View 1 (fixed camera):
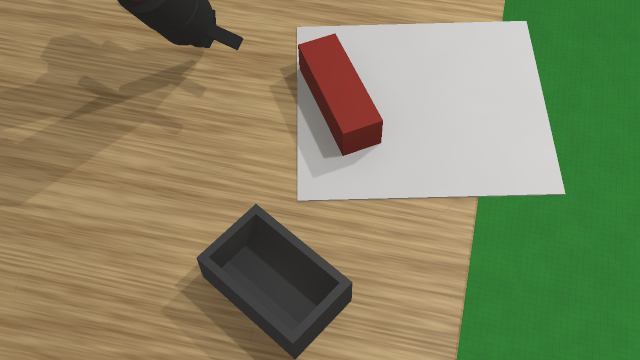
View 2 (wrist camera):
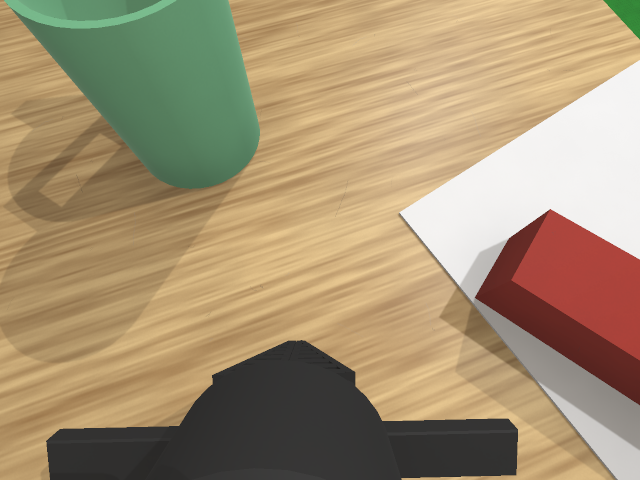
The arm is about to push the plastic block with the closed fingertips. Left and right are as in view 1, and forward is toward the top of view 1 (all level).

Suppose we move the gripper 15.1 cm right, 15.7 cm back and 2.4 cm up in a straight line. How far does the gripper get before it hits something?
All the way
